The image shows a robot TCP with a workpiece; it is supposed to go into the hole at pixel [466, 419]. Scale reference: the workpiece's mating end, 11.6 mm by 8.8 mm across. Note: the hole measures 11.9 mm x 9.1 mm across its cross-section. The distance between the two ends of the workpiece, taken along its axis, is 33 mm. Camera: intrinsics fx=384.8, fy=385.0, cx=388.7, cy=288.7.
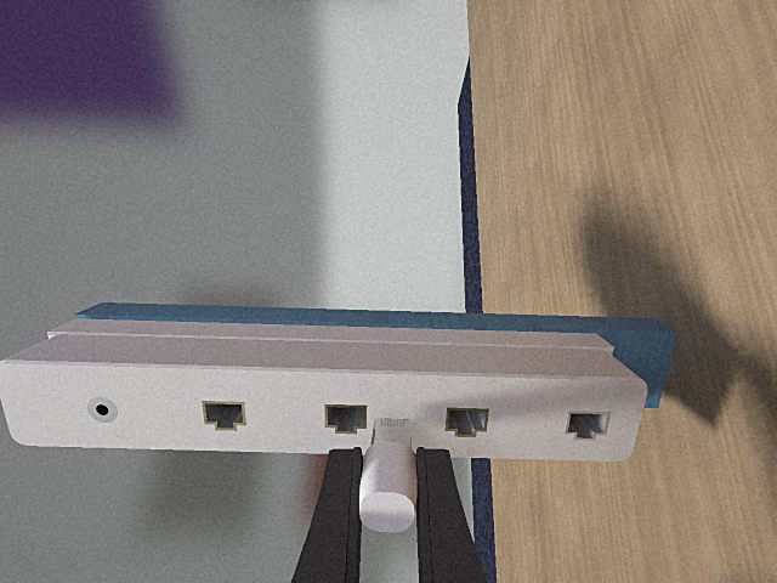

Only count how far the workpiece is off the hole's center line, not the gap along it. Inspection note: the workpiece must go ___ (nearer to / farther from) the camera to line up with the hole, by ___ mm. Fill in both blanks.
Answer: Farther from, 4 mm
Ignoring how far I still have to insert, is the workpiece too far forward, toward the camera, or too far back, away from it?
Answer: It's too far forward.
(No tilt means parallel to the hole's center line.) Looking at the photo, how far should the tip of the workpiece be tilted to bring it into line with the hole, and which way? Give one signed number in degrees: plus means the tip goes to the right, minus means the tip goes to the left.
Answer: -3°
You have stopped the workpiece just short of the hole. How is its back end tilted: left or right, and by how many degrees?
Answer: Left, 3°
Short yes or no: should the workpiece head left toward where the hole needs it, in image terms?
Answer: No
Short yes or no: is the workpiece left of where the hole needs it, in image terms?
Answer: Yes
